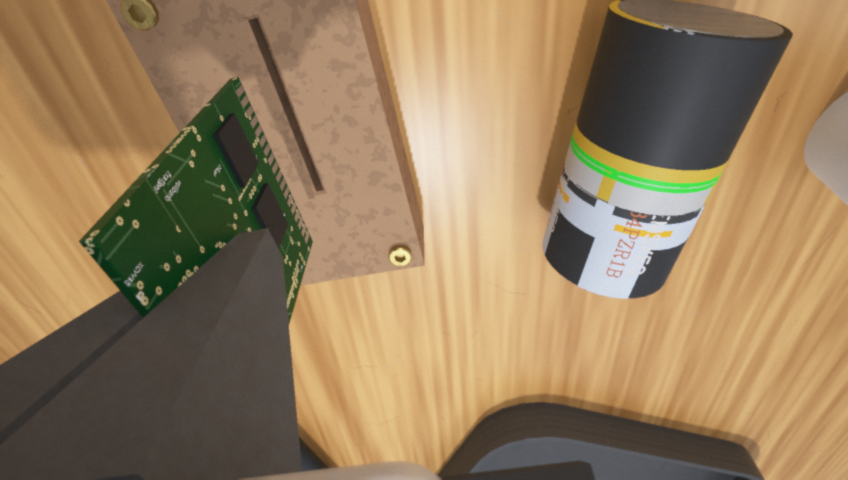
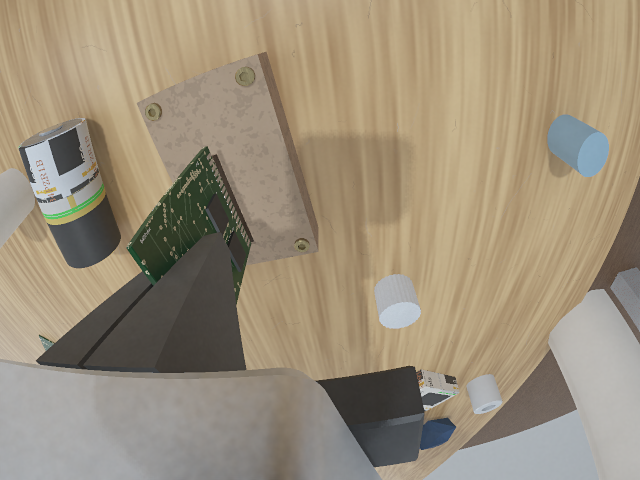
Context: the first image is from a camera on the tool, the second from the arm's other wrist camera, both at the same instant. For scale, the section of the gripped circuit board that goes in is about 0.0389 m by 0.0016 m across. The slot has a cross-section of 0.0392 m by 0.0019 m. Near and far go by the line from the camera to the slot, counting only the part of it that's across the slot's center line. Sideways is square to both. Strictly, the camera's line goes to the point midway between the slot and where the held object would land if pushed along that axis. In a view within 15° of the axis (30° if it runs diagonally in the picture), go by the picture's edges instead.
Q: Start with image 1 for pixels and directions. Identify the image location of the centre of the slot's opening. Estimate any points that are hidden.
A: (289, 116)
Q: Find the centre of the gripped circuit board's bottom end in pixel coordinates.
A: (276, 169)
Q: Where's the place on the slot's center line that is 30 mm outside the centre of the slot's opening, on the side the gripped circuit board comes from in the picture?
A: (250, 189)
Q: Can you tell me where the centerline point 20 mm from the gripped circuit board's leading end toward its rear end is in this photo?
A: (249, 225)
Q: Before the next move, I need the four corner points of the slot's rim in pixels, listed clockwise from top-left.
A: (247, 20), (256, 18), (323, 191), (315, 193)
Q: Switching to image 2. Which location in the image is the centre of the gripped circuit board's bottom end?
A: (228, 198)
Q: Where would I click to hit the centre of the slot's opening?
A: (233, 202)
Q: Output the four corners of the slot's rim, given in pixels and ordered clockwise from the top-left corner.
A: (211, 156), (216, 154), (254, 242), (249, 243)
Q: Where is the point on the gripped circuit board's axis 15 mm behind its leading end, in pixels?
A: (216, 224)
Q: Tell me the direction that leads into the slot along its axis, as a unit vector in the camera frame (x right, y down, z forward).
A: [-0.01, -0.61, 0.79]
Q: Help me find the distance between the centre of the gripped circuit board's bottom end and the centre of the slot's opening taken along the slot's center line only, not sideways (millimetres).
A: 10.0 mm
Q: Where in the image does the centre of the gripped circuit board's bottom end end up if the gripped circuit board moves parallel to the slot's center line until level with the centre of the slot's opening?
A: (235, 184)
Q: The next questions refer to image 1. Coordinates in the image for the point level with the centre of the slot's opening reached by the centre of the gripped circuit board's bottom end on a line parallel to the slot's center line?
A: (287, 147)
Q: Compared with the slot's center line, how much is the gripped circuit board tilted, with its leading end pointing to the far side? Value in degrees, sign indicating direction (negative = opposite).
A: 0
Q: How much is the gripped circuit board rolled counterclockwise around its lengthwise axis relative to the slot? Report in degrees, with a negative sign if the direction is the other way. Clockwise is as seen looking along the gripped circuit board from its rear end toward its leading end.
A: +1
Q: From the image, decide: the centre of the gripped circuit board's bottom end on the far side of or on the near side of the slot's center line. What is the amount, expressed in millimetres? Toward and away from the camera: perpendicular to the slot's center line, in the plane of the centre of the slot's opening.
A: far side, 7.1 mm
